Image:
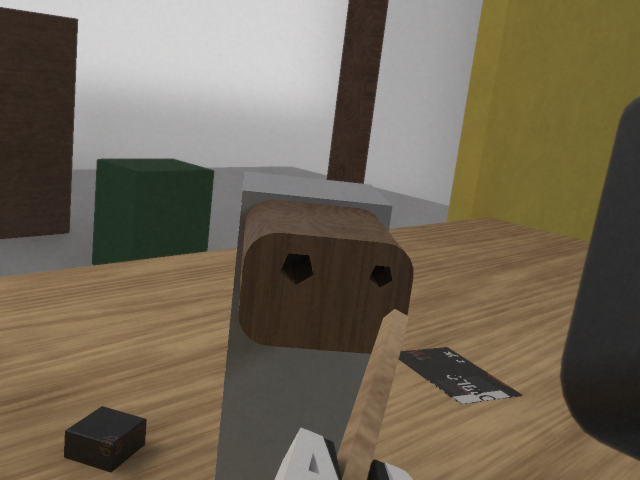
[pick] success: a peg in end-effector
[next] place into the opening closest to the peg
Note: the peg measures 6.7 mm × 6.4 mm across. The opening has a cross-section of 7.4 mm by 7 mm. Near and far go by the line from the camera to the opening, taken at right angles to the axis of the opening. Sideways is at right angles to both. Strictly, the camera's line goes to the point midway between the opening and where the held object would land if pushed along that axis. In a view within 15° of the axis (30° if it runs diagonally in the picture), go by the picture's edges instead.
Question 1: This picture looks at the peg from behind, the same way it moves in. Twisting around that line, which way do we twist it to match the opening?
Counterclockwise.

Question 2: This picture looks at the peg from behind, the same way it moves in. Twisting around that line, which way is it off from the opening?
Clockwise.

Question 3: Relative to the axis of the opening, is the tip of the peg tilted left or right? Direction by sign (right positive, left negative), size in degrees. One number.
19

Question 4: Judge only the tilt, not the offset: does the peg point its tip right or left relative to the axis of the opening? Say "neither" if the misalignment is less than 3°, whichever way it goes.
right

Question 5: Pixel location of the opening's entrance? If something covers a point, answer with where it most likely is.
(381, 275)

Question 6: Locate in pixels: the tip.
(396, 321)

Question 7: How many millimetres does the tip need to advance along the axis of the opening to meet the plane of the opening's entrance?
37.0 mm

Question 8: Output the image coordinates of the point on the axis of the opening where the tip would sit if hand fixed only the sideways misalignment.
(406, 316)

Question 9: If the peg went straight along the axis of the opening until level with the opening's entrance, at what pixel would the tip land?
(373, 279)

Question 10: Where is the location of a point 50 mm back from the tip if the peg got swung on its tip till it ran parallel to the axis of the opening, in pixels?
(447, 412)
